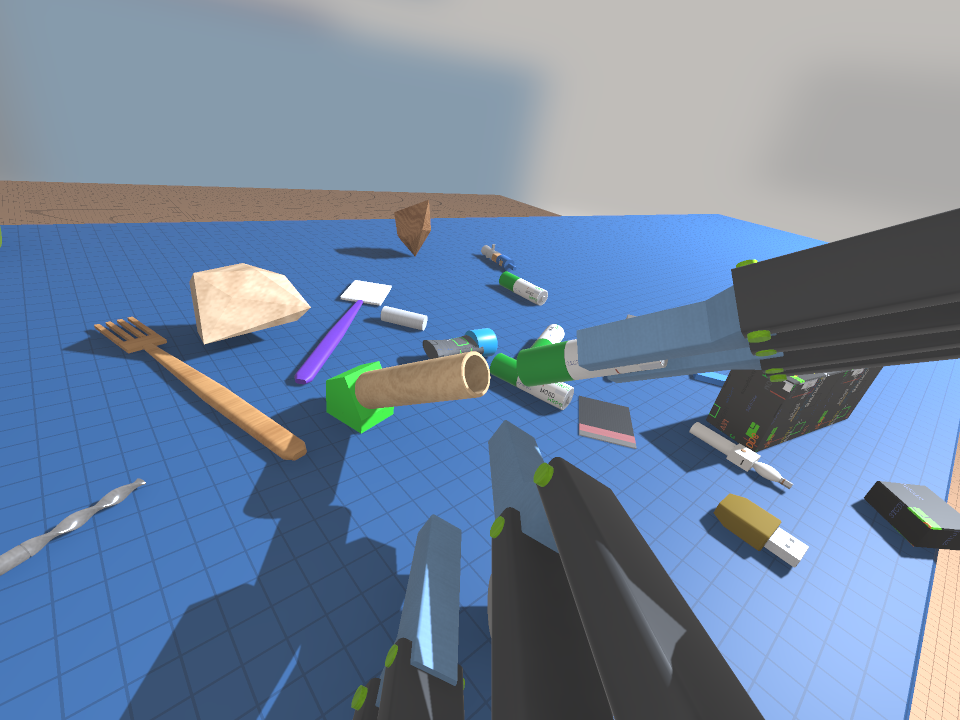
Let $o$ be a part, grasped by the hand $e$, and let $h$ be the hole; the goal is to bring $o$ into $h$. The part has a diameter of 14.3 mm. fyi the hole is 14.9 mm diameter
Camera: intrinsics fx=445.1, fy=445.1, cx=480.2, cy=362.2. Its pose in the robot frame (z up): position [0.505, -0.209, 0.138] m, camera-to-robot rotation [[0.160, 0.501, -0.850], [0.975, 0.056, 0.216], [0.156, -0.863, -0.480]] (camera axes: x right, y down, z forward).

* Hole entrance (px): (476, 374)
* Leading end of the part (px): (525, 368)
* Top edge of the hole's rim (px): (474, 355)
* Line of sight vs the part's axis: 60 degrees
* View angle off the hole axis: 52 degrees
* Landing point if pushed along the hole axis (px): (491, 373)
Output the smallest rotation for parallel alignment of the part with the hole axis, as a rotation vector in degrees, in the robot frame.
[0, 1, -2]
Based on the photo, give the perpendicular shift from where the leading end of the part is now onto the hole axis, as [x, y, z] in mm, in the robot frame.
[5.5, -7.2, 2.6]
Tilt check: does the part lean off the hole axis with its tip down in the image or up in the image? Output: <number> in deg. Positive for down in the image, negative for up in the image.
+1
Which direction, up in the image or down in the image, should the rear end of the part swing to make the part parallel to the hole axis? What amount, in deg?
1 degree down
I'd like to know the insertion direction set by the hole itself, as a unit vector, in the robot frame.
[-0.57, -0.63, -0.53]
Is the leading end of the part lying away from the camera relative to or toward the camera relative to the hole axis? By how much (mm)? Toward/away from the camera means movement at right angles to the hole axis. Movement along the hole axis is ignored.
9.5 mm away
